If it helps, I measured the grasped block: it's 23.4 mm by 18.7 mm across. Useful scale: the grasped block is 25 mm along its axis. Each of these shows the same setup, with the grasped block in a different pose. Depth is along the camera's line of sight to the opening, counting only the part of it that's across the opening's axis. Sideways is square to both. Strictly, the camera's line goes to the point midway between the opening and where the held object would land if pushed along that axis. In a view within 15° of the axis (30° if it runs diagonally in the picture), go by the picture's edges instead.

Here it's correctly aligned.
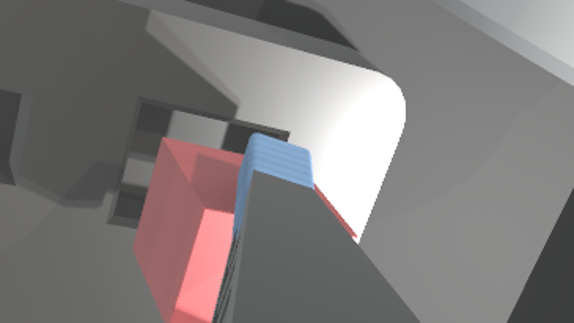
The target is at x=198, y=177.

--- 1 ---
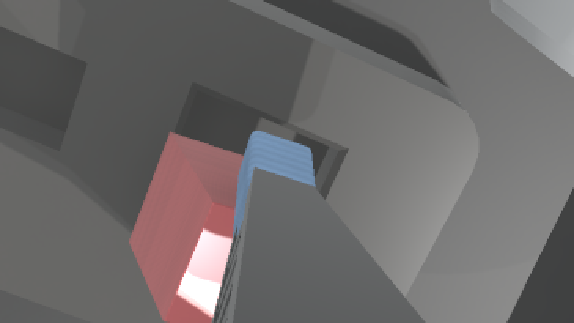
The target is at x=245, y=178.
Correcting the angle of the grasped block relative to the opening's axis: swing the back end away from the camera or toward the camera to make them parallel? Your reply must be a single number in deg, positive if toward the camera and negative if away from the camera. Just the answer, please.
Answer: 5

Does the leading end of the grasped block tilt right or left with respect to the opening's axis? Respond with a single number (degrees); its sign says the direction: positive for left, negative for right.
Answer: 17

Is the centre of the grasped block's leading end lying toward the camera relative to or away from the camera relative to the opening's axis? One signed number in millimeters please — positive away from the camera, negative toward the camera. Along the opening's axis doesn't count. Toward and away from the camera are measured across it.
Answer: 3.1

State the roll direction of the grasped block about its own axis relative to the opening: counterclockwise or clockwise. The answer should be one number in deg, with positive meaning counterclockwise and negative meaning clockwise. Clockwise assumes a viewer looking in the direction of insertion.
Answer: 0

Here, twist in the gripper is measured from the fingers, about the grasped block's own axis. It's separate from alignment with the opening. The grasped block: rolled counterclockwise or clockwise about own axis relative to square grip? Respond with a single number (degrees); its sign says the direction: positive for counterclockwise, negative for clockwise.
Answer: -5

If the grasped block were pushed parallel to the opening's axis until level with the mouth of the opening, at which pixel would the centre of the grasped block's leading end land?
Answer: x=217, y=196

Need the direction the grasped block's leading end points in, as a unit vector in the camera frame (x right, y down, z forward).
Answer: [-0.32, -0.59, 0.75]

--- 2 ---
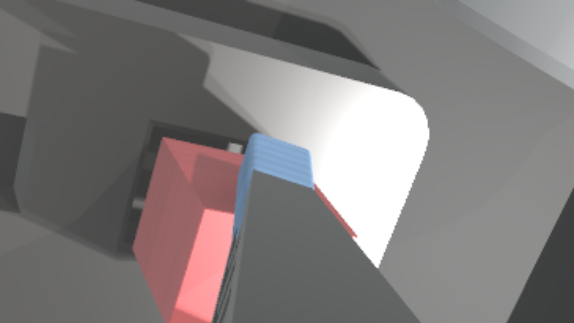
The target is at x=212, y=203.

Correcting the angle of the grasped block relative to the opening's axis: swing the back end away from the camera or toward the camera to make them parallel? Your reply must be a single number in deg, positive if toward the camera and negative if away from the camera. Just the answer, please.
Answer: 0

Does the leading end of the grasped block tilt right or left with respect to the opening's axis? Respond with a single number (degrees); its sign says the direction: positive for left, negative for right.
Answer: 0

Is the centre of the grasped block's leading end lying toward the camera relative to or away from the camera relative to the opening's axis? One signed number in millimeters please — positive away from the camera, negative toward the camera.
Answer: 0.3

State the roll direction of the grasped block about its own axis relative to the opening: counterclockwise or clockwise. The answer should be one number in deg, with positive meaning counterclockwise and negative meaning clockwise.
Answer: 0

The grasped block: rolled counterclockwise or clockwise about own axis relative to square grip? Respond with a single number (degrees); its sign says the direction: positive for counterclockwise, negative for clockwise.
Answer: 0

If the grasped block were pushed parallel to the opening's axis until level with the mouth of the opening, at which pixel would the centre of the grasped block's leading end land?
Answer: x=214, y=203

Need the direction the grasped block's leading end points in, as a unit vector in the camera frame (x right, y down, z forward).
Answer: [-0.32, -0.59, 0.75]

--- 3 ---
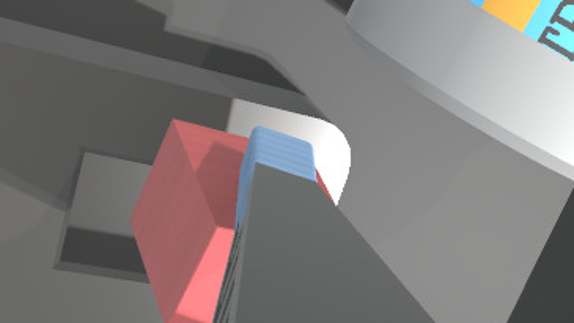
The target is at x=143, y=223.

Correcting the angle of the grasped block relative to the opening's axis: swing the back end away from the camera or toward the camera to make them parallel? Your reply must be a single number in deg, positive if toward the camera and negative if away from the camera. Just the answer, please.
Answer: 12

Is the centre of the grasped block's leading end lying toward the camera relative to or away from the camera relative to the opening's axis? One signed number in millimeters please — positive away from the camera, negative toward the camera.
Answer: -5.9

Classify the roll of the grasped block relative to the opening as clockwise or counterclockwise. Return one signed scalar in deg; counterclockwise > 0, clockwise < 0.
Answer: -3

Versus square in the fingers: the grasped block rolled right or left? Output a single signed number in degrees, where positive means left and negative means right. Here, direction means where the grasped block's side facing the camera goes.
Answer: -3

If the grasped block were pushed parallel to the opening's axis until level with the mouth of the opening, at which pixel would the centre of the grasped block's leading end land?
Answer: x=199, y=155

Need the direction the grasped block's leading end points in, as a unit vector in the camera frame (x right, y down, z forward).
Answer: [-0.30, -0.75, 0.59]
